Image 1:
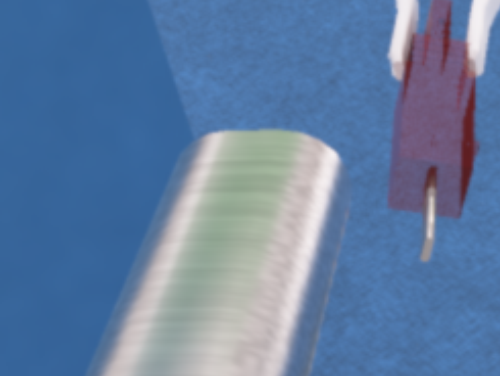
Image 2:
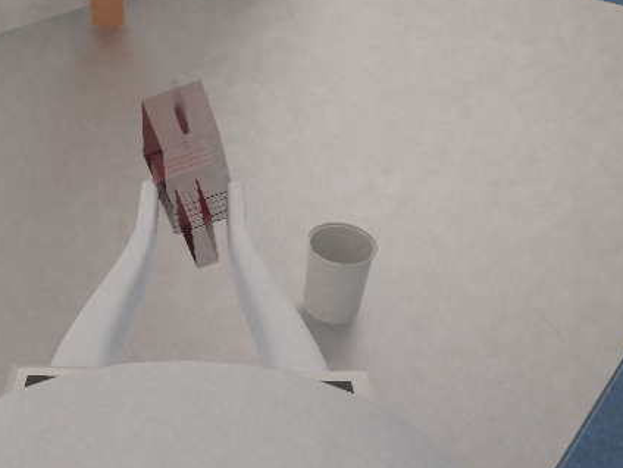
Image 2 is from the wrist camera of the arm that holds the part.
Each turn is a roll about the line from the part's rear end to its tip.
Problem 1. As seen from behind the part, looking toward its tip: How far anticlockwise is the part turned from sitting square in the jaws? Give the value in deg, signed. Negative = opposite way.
20

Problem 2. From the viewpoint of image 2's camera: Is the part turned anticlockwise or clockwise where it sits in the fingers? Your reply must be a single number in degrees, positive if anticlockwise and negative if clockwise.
20

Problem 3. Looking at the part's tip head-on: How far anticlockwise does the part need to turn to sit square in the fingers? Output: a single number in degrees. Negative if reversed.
20

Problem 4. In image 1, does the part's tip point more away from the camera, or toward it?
toward

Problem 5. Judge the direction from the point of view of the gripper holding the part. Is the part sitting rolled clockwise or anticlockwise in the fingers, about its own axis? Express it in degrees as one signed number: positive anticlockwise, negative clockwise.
20
